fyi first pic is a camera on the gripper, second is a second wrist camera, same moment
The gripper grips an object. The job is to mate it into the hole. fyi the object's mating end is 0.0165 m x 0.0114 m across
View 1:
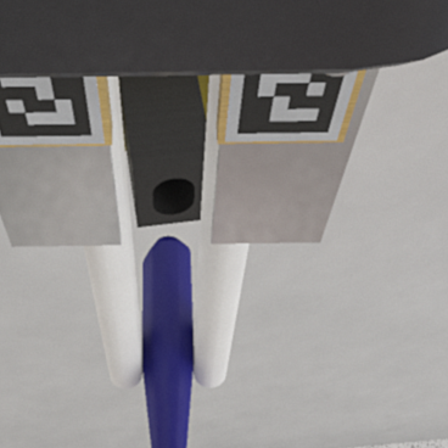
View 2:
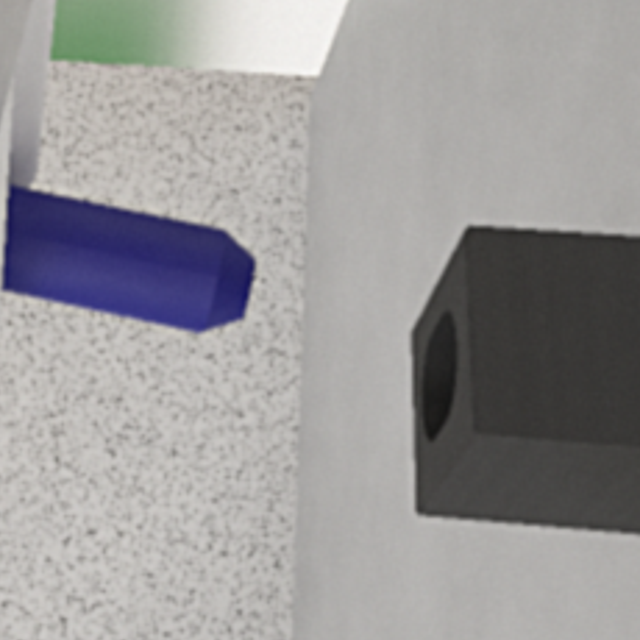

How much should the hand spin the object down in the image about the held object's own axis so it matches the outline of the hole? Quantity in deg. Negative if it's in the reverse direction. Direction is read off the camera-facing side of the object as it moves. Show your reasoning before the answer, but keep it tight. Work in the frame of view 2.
Across its leading end, its midline runs from (241, 320) to (254, 258)
Matched to the hole, that would run from (242, 318) to (252, 261)
So it's rolled about 21° down in the image
Answer: -21

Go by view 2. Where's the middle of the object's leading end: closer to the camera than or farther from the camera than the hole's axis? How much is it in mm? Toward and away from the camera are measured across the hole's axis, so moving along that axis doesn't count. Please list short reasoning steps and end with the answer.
View 2: leading end at (247, 289), hole at (438, 376)
View 1: leading end at (166, 246), hole at (173, 197)
Let g be the gap along the axis, d the offset away from view 2's camera, and s the offset downward in view 2
s ≈ -8.0 mm
In view 2 it looks 20.2 mm out along the axis: 0.98 g + 0.21 d = 20.2
In view 1 it looks -4.3 mm across the axis (right is positive): -0.5 d + 0.86 s = -4.3
Solving: g = 21.7 mm, d = -5.2 mm
Answer: closer, 5.2 mm

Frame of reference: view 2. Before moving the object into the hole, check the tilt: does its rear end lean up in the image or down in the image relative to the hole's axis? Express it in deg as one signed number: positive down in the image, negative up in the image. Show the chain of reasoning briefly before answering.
Leading end at (247, 289)
20 mm back along its center line: (67, 251)
If it were straight, that would be at (63, 276)
The difference has a component of 25.6 px up in the image
At about 9.07 px/mm, that's 25.6 / 9.07 = 2.8 mm
Its rear end leans asin(2.8 / 20) = 8° that way, so its leading end points down in the image
Answer: -8

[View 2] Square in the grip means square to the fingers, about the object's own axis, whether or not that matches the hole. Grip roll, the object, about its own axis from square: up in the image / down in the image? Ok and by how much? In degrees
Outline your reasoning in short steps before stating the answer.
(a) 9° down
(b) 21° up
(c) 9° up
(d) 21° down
Across its leading end, its midline runs from (241, 320) to (254, 258)
Square in the fingers, that would run from (242, 318) to (252, 261)
So it's rolled about 21° down in the image
Answer: d
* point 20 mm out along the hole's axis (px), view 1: (183, 254)
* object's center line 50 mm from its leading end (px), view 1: (168, 415)
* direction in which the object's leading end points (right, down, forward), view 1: [-0.01, -0.90, 0.43]
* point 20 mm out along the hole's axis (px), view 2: (254, 362)
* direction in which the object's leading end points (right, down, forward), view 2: [0.97, 0.21, -0.11]
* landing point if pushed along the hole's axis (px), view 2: (453, 304)
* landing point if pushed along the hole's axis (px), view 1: (156, 182)

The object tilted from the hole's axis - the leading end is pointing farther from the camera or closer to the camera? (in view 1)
farther

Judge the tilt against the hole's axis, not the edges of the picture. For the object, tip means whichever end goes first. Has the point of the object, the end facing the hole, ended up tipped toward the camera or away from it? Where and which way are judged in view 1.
Away from it

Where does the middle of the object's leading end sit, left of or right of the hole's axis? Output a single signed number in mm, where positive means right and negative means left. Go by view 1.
-4.4

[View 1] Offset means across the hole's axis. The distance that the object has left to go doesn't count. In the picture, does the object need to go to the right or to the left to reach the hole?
It needs to go to the right.
